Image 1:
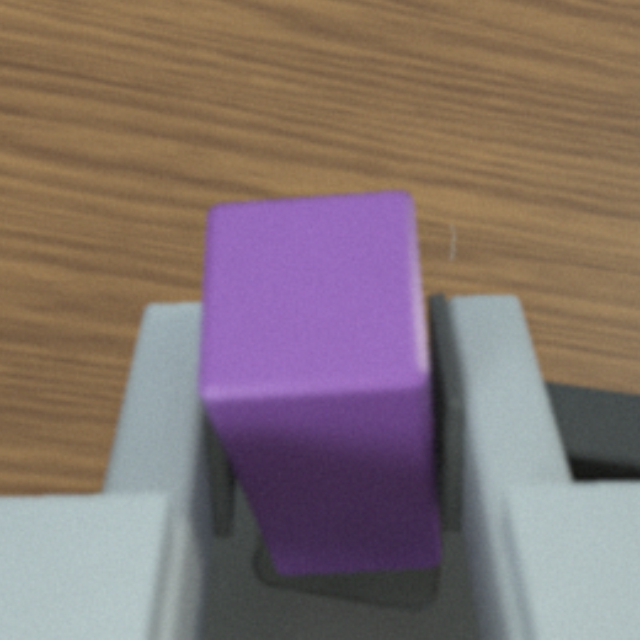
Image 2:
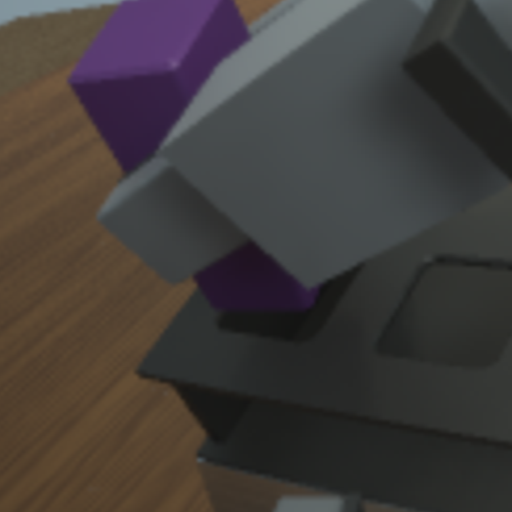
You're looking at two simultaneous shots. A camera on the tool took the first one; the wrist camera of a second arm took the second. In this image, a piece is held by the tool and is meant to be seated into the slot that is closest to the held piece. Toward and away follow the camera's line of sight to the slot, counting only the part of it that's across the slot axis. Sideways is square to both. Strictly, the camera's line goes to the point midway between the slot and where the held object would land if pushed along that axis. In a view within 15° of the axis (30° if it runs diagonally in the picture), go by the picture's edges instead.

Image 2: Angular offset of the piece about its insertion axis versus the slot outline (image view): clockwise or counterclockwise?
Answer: counterclockwise
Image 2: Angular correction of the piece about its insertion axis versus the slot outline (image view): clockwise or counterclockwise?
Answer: clockwise
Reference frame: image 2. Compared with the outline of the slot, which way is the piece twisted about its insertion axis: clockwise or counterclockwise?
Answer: It's twisted counterclockwise.
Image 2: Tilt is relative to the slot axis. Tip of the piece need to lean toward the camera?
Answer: Yes
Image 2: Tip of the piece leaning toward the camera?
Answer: No
